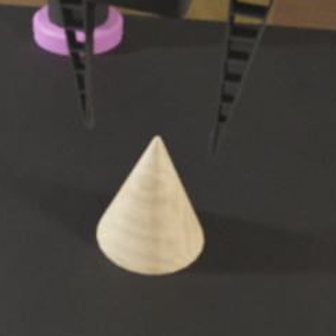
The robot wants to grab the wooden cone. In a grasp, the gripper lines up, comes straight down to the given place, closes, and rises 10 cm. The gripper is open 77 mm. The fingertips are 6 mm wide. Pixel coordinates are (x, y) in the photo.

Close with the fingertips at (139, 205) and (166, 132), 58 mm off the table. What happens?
It's held firmly, and lifts cleanly.
